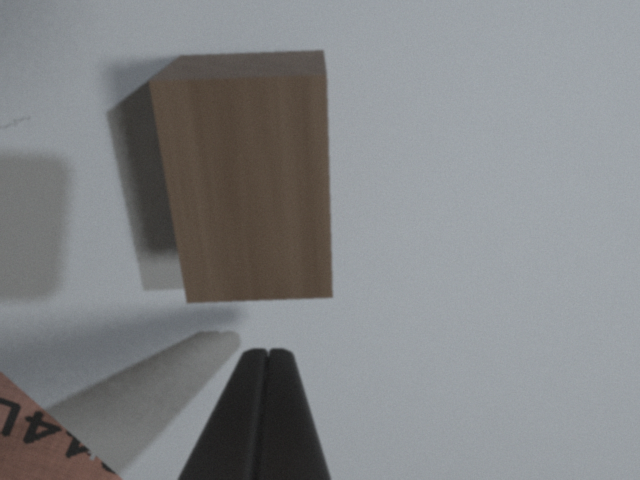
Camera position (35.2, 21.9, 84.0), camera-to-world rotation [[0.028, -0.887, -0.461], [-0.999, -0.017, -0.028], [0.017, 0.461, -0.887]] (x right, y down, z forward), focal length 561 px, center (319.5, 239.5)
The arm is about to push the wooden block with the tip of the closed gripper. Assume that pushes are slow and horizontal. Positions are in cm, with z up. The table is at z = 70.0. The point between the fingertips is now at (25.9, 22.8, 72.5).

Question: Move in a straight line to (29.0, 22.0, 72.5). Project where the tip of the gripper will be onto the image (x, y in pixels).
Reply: (301, 250)

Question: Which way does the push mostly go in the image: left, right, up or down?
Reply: up

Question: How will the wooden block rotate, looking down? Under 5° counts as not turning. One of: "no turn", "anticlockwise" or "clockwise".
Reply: anticlockwise
